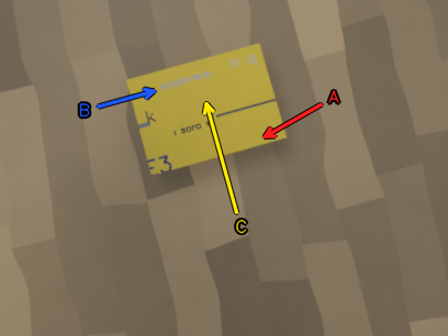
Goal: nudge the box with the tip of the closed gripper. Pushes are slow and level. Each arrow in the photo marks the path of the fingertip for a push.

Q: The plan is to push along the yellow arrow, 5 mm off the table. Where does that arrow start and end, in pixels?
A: From (236, 212) to (206, 103)

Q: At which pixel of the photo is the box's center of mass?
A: (207, 110)

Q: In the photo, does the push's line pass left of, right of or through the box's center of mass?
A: Through it

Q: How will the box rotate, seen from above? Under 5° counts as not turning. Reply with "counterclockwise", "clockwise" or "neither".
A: neither
